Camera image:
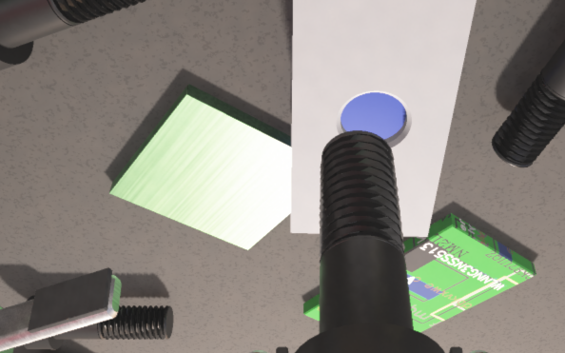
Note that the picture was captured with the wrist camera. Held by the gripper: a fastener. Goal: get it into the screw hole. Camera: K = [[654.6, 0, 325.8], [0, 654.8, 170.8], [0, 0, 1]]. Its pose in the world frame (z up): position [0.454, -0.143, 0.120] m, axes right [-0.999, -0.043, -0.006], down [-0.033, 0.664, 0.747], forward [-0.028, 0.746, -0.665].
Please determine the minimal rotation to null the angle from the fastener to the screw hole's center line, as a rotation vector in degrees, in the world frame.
[0, 0, 0]
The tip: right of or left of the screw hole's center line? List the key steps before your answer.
Tip at (356, 157), screw hole at (373, 122)
Gap along the axis ≈ 26.7 mm
Pushed straight in, it lands at (352, 88)
Its miss has a component of 18.4 px left
Scale that way ≈ 3.97 px/mm
Offset = 18.4 / 3.97 = 4.6 mm
Answer: Left
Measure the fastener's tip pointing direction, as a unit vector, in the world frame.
[0.00, 0.14, -0.99]
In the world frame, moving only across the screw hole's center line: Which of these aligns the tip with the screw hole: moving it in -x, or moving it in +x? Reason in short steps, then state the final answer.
Move right ≈ 4.6 mm, along [-0.99, -0.14, -0.02]
Move away from the camera ≈ 10.9 mm, along [-0.14, 0.98, 0.13]
x: 4.6 × -0.99 + 10.9 × -0.14 = -6.1 mm
Answer: -x
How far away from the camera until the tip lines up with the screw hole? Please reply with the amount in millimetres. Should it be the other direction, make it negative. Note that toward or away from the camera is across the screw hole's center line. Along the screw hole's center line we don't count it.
10.9
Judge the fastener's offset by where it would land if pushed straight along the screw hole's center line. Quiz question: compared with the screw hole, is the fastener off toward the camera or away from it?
Toward it
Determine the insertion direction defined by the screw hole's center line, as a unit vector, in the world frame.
[0.00, 0.14, -0.99]
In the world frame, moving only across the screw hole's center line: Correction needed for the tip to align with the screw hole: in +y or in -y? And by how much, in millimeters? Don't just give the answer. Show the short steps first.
Move right ≈ 4.6 mm, along [-0.99, -0.14, -0.02]
Move away from the camera ≈ 10.9 mm, along [-0.14, 0.98, 0.13]
y: 4.6 × -0.14 + 10.9 × 0.98 = 10.0 mm
Answer: +y, 10.0 mm
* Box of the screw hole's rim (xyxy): [340, 94, 407, 148]
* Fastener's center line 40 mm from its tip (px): (364, 306)
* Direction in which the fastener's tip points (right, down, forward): [0.00, -0.65, 0.76]
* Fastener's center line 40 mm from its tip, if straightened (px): (365, 306)
